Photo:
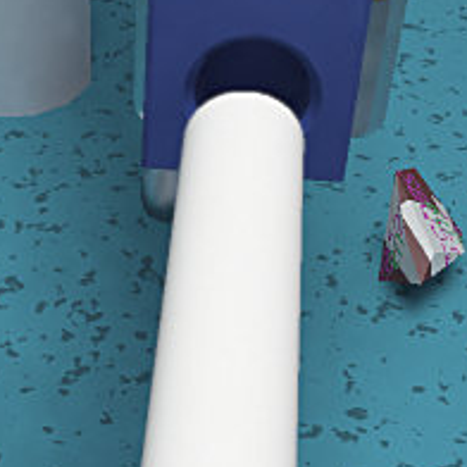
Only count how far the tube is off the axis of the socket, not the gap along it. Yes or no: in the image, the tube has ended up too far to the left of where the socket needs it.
Yes

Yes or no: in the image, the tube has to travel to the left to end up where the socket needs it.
No

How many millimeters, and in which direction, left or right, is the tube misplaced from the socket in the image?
1 mm, left

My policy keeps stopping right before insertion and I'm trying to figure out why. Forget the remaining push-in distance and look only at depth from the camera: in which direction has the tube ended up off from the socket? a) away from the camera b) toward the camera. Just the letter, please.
a

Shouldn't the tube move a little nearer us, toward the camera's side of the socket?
Yes

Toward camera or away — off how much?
2 mm away from the camera.
